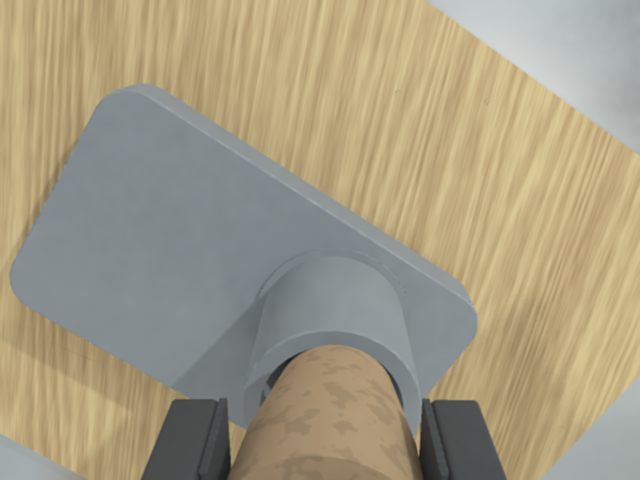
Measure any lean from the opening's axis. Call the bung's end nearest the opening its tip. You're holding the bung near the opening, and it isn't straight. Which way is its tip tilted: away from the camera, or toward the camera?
away

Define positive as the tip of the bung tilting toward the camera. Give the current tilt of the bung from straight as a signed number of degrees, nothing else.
-3

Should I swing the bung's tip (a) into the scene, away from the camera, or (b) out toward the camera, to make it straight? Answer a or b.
b

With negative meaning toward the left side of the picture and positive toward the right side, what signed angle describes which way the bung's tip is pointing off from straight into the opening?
+3°

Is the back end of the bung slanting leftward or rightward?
It slants leftward.

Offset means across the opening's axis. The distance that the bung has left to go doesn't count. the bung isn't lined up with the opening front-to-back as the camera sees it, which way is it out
forward, toward the camera

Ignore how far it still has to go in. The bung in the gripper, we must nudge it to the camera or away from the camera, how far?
Away from the camera, 8 mm.

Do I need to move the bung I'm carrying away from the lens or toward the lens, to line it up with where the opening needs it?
I need to move it away from the lens.

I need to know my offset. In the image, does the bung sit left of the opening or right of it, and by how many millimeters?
Right of it, 1 mm

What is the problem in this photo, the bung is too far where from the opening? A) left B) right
B

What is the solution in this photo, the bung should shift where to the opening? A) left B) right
A
